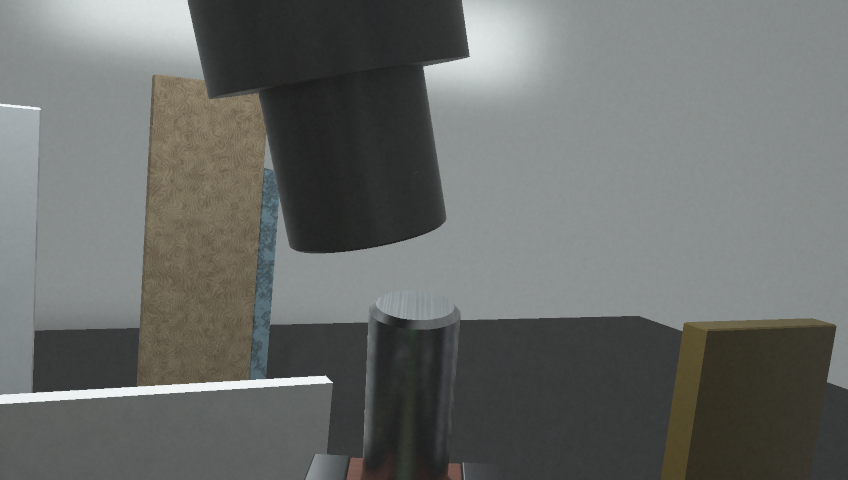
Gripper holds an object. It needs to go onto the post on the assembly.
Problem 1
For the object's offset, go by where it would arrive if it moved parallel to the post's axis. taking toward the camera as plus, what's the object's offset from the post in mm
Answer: +4 mm
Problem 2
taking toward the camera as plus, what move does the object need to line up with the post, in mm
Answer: -4 mm
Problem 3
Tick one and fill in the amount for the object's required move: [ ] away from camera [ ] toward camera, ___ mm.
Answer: Away from camera, 4 mm
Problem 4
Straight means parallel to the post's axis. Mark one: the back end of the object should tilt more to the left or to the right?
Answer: right
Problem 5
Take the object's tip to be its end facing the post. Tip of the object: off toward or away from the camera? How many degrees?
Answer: Toward, 5°
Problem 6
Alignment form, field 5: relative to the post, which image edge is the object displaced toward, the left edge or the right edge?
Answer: Left edge
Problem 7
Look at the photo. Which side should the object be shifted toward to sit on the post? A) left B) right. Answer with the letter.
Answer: B
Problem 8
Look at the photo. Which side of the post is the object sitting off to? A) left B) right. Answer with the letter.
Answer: A
